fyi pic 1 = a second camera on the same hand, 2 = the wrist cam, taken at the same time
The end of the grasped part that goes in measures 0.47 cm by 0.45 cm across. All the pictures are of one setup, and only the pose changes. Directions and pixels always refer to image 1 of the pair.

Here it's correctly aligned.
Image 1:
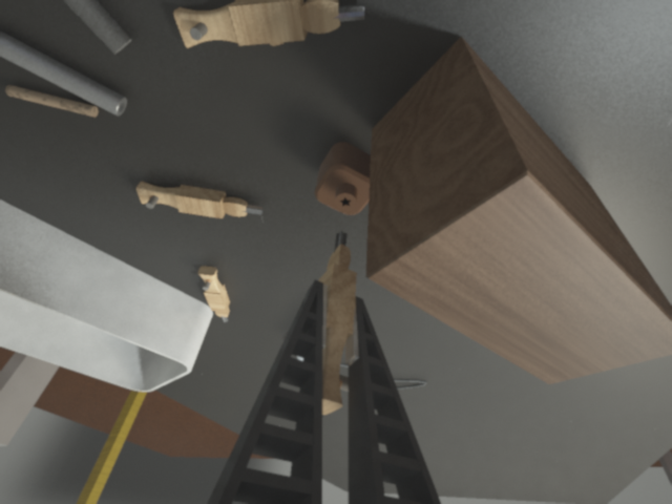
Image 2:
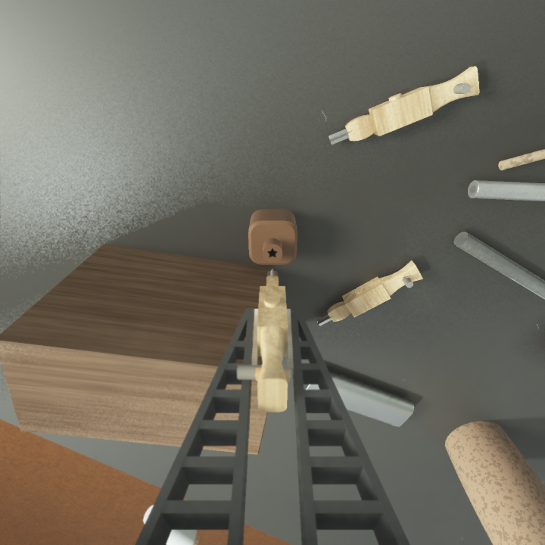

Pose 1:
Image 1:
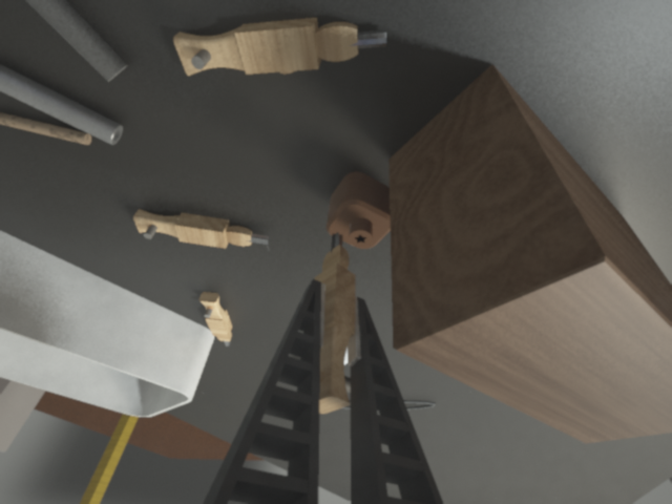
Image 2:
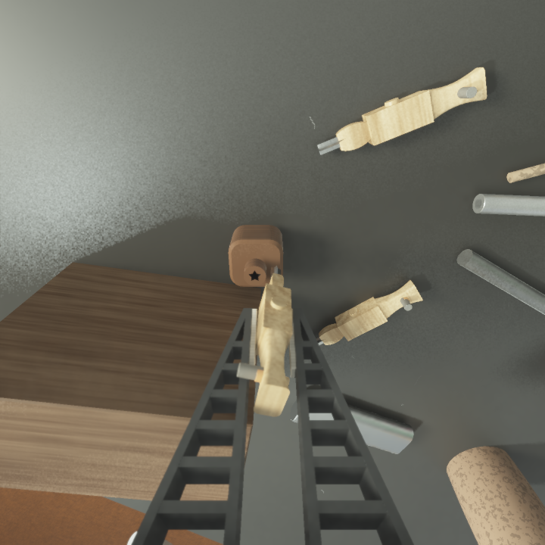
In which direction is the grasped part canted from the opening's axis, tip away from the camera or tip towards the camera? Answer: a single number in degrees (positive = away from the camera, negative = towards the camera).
+2
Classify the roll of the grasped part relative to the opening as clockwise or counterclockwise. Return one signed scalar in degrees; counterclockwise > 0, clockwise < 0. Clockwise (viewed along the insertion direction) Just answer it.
-14
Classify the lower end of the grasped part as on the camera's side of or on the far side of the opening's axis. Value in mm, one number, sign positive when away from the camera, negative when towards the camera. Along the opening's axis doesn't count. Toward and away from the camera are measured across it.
-1.2
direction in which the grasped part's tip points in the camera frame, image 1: [0.04, -0.72, 0.70]

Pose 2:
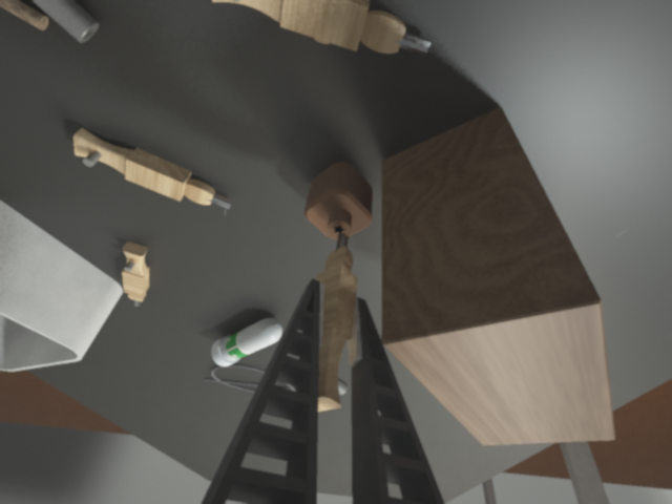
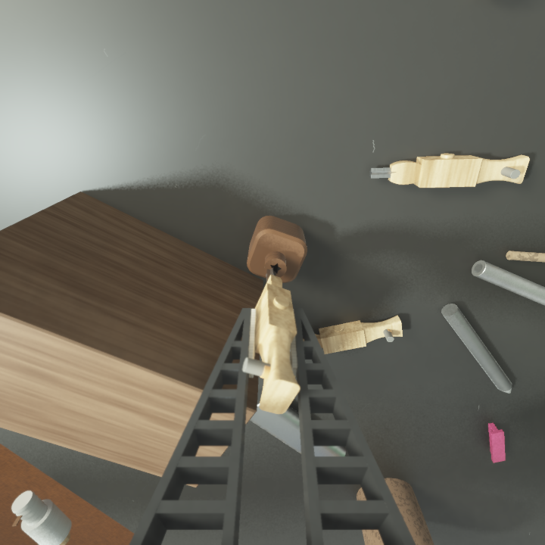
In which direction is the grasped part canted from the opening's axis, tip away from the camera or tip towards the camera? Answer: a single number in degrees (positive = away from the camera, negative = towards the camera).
+2
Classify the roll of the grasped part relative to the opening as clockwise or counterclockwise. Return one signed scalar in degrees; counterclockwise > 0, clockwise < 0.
-2
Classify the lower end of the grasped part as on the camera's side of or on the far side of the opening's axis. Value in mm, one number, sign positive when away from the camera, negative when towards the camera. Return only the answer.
+0.7
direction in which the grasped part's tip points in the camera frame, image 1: [0.11, -0.71, 0.69]
